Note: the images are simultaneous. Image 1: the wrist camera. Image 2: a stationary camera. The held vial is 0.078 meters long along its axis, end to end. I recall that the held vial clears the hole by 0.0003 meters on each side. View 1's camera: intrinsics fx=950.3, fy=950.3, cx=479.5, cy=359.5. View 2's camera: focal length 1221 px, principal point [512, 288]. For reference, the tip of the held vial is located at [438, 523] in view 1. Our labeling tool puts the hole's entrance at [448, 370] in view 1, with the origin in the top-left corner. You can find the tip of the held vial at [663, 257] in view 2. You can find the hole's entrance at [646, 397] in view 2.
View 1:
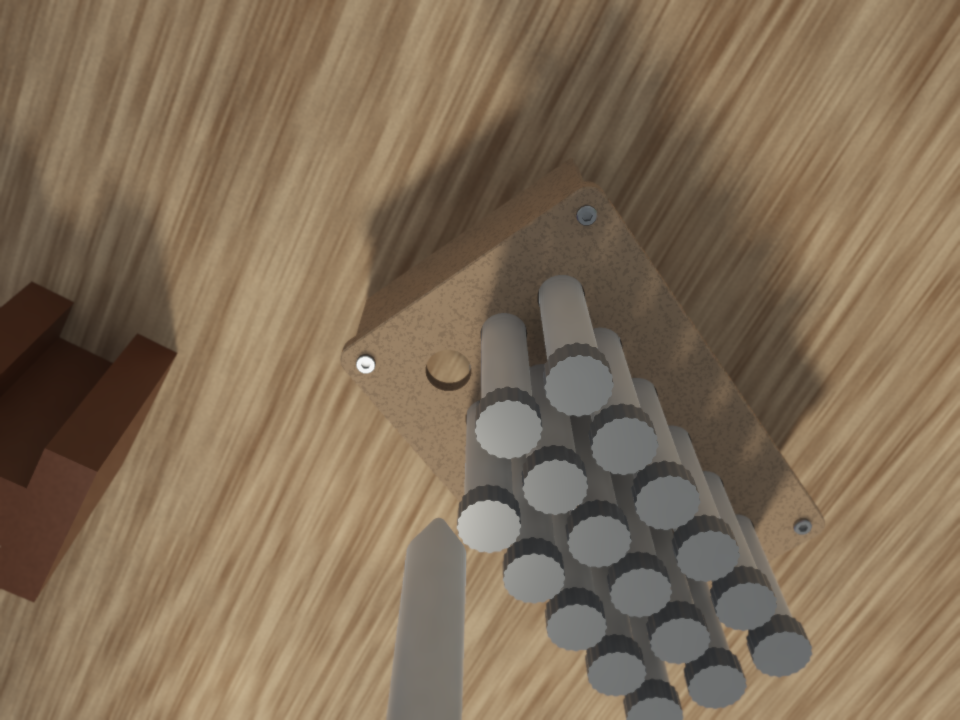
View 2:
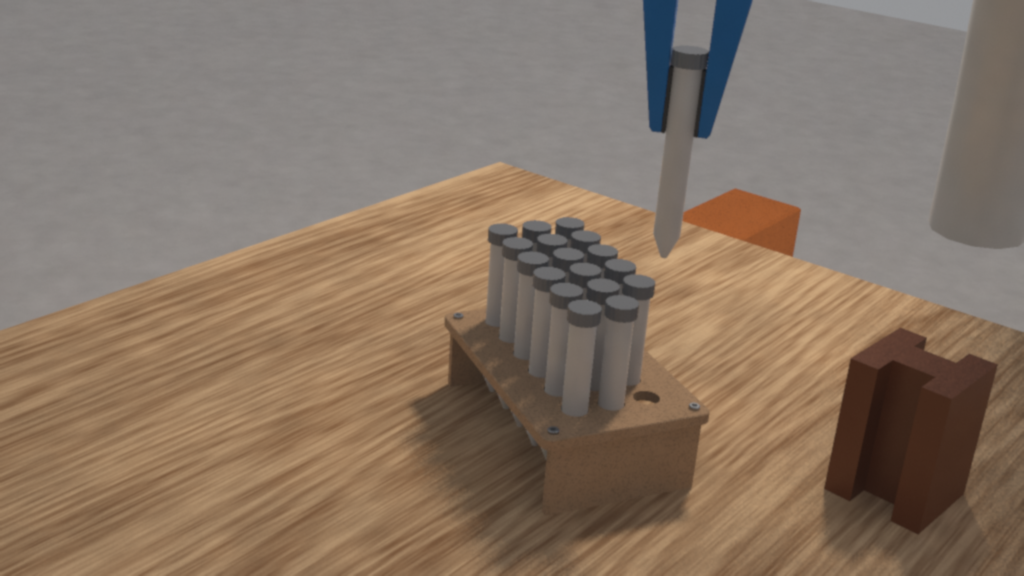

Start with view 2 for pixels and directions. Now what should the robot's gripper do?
It's lined up and straight, so slide it straight in.
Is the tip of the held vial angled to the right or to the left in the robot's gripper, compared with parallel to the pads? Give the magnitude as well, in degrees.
0 deg
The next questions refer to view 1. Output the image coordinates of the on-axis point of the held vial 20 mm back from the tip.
[433, 599]
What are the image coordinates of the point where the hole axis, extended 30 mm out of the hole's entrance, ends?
[443, 436]
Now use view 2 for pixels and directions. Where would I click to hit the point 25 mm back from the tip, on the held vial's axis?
[672, 193]
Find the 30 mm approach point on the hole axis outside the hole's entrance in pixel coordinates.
[655, 329]
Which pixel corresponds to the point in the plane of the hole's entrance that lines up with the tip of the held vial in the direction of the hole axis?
[646, 397]
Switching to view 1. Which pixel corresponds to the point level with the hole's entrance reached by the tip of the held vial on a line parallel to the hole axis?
[449, 371]
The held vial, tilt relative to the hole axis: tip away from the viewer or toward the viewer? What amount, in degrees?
0 deg
